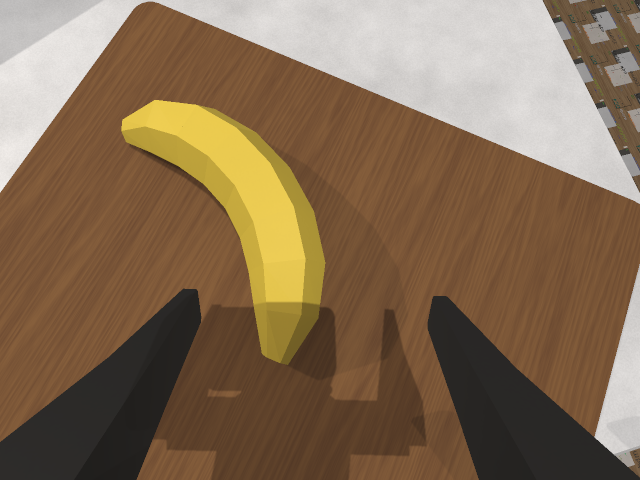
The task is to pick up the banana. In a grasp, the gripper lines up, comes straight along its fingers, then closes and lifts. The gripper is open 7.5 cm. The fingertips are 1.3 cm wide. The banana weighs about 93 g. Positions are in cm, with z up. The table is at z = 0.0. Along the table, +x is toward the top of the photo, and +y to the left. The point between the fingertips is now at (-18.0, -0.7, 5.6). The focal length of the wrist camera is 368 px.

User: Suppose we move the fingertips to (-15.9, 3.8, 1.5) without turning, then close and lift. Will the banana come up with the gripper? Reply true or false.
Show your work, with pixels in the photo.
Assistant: Open fingertips: (129, 260) and (298, 265)
Their height above the table: 1.5 cm
Way in: a finger hits the banana at (296, 298).
Answer: false

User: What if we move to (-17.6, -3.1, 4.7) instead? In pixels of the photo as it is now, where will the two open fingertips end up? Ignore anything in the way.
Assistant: (278, 293) and (490, 299)

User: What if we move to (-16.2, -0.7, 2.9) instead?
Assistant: (223, 262) and (406, 267)
